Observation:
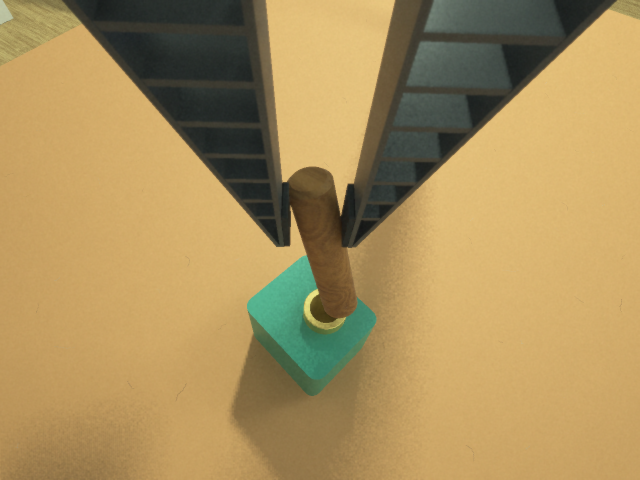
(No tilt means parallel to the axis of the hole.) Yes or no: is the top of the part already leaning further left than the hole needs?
yes

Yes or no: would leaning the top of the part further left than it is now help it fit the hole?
no

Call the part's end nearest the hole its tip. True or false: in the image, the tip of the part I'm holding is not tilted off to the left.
True

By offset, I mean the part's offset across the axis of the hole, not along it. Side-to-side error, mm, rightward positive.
8 mm

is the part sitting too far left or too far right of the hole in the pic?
too far right

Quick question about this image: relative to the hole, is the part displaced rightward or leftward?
It's displaced rightward.

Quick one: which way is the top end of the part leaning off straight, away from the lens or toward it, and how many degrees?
Away from the lens, 7°

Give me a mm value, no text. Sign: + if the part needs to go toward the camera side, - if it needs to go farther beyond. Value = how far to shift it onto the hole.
-4
